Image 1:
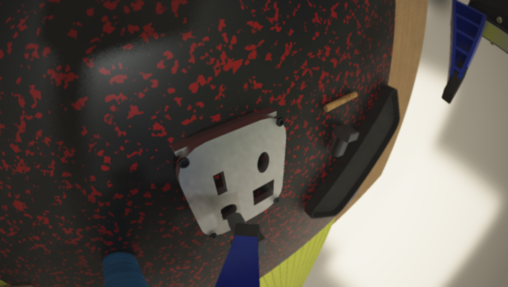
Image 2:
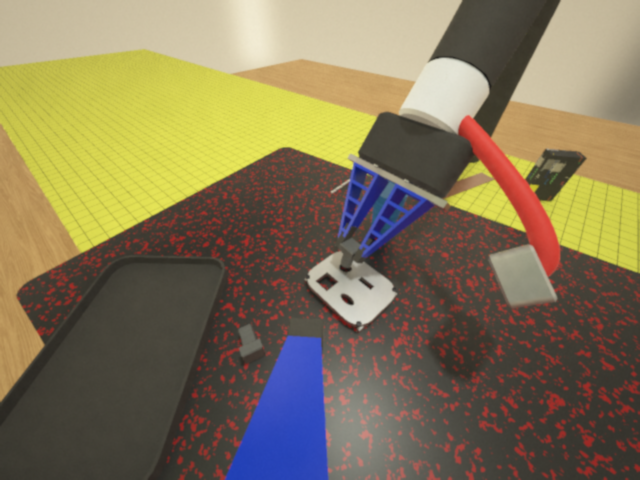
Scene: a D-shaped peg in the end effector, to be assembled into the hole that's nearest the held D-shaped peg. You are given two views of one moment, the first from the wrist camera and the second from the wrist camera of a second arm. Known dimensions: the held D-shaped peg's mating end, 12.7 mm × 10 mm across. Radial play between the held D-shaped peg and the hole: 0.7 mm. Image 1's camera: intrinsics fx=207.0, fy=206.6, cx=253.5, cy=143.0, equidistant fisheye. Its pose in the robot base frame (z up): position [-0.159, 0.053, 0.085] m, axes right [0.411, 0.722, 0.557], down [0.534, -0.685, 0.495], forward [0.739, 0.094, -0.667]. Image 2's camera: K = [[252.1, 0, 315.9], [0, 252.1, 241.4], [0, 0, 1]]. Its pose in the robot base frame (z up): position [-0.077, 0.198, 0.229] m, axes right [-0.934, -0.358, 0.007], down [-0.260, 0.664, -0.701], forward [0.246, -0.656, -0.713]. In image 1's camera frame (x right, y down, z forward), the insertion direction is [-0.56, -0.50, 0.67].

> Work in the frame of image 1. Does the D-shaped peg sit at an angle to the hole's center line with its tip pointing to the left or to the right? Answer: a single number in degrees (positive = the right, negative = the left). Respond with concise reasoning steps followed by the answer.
Tip at x=232, y=218
10 mm back along its center line: x=238, y=230
If it were straight, that would be at x=240, y=230
The difference has a component of 1.7 px to the left
At about 1.62 px/mm, that's 1.7 / 1.62 = 1.0 mm
Its rear end leans asin(1.0 / 10) = 6° that way, so its tip points to the right
So: 6
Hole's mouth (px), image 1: x=227, y=212
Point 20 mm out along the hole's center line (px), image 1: x=244, y=235
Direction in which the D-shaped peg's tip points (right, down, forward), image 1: [-0.45, -0.48, 0.76]
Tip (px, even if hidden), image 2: x=345, y=263
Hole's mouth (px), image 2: x=345, y=267
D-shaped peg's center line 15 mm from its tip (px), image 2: x=349, y=254
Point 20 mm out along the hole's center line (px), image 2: x=347, y=254
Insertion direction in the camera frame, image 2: [-0.01, 0.70, 0.71]
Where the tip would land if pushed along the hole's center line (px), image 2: x=345, y=267
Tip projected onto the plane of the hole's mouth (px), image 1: x=228, y=212
